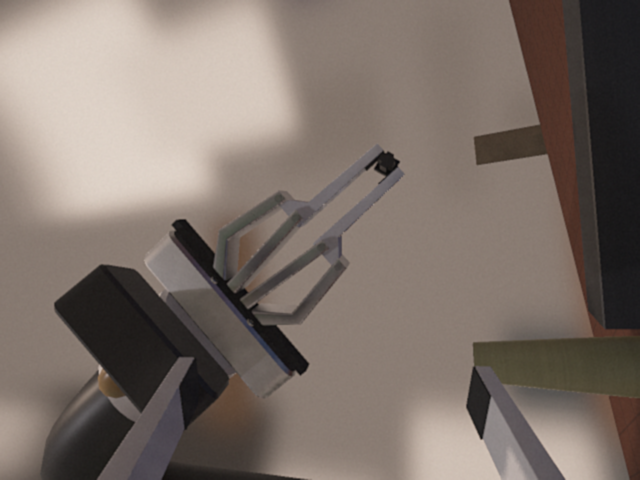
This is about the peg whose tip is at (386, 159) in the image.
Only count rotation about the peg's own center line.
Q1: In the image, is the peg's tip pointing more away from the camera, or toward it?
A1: toward
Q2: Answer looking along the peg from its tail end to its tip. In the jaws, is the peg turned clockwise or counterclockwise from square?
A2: clockwise
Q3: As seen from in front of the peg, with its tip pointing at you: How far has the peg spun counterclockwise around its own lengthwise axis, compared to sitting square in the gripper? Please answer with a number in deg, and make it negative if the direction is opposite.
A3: 19
